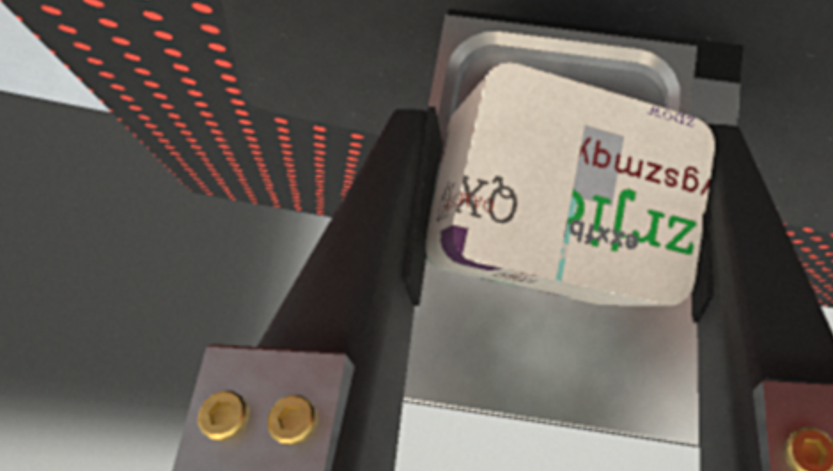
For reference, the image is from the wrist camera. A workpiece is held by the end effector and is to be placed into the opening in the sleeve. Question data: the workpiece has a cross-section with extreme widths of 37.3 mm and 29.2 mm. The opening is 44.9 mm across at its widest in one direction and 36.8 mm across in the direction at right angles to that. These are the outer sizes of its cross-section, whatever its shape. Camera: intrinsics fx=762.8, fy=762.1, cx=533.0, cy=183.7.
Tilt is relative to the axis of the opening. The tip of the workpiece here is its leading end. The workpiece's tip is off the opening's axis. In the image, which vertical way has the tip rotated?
Up
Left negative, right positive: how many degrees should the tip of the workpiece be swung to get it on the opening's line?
19°
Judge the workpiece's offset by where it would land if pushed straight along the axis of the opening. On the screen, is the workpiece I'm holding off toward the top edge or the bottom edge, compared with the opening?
bottom
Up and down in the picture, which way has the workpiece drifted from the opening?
Down
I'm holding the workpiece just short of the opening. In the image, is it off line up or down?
down
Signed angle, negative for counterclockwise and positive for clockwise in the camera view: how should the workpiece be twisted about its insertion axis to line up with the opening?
-3°
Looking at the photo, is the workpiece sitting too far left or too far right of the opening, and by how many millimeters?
Too far left, 3.2 mm
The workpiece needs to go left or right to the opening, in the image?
Right
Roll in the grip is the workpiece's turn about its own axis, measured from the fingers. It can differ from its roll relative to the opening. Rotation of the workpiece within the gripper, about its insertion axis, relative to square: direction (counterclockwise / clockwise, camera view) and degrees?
clockwise, 8°
